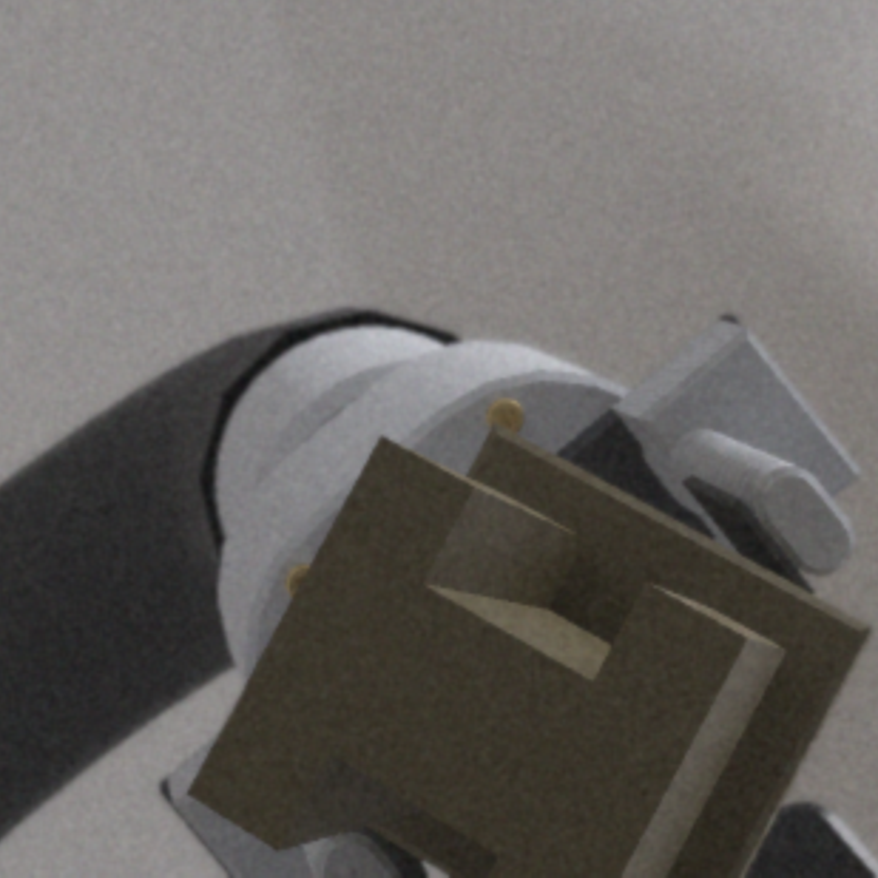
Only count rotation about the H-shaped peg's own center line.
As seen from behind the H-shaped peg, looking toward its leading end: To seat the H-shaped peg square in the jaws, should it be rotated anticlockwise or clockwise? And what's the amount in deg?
anticlockwise, 21 degrees
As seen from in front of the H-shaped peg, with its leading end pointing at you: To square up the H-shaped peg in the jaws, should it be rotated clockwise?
yes
